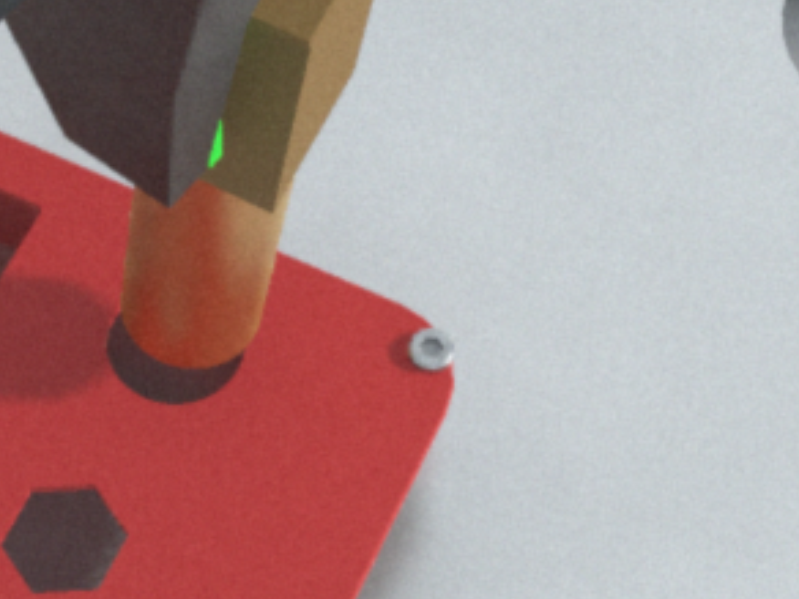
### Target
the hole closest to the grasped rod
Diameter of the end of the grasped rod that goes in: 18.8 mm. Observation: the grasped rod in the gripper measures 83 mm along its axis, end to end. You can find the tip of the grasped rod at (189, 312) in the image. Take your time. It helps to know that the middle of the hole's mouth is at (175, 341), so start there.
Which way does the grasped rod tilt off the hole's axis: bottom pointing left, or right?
left
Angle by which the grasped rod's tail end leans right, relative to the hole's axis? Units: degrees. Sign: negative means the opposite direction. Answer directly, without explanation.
5.1
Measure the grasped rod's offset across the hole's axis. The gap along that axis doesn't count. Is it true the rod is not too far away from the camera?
Yes
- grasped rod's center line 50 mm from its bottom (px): (226, 106)
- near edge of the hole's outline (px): (176, 404)
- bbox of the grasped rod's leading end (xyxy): [134, 264, 244, 361]
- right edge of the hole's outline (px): (245, 340)
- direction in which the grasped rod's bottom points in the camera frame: [-0.09, 0.48, 0.87]
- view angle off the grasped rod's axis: 28.2°
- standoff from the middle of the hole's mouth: 10.3 mm
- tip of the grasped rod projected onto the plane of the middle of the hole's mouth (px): (190, 346)
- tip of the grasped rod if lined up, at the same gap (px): (174, 306)
